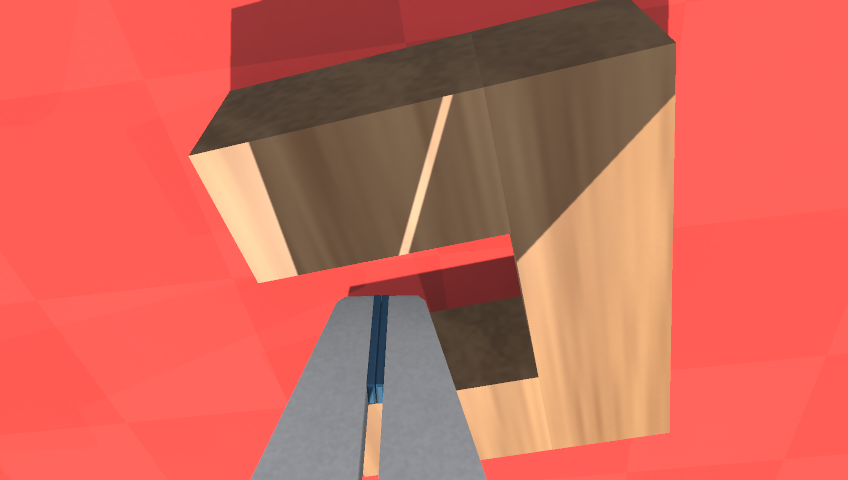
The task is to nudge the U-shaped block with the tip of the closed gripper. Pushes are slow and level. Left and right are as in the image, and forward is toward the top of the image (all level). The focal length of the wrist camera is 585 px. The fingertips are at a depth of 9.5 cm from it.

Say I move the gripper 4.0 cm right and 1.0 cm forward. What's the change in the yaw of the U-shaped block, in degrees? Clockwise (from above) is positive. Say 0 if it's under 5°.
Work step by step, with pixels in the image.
The push goes from (382, 303) to (641, 254).
In the image, it goes mostly right.
The center of mass is at (494, 274). Projected to the push's height, it's at (495, 281).
The push's line passes through the center of mass.
Pushing right, through the center of mass, slides it with almost no turn.
Answer: 0

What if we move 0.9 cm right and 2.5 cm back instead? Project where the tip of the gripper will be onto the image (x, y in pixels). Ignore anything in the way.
(433, 400)

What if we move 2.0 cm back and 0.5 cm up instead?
(385, 405)

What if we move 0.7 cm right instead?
(426, 303)
